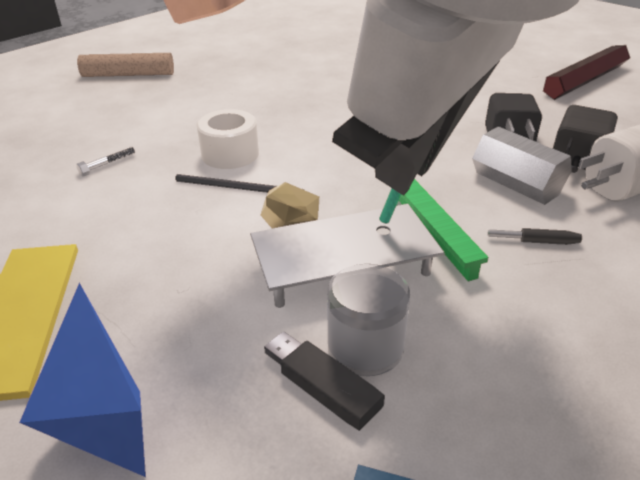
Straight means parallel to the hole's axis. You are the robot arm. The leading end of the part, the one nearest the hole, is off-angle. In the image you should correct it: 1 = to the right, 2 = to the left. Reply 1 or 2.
1
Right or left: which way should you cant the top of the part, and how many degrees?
Left, 14.6 degrees
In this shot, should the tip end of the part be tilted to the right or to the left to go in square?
It should be tilted to the right.
